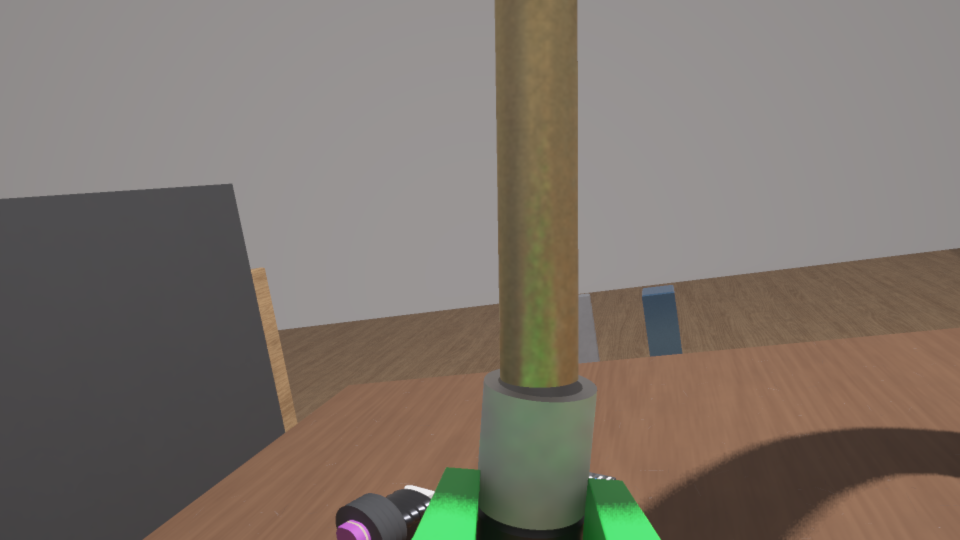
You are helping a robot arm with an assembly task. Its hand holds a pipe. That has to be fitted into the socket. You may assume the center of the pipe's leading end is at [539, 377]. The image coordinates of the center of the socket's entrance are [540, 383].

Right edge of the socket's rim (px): [582, 387]
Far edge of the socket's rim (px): [541, 370]
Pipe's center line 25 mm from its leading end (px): [537, 200]
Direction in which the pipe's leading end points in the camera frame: [0.02, 0.99, 0.10]
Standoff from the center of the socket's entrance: 2 mm
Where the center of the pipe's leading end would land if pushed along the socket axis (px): [538, 390]
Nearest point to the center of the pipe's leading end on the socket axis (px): [541, 370]
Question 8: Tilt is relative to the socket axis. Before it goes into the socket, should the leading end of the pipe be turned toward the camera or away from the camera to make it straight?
away
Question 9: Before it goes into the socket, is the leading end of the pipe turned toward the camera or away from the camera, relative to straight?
toward
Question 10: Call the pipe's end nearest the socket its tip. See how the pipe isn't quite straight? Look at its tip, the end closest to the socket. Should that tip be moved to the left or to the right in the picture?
Left
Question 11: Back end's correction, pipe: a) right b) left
a
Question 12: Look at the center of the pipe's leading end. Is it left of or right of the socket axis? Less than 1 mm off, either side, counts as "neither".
neither
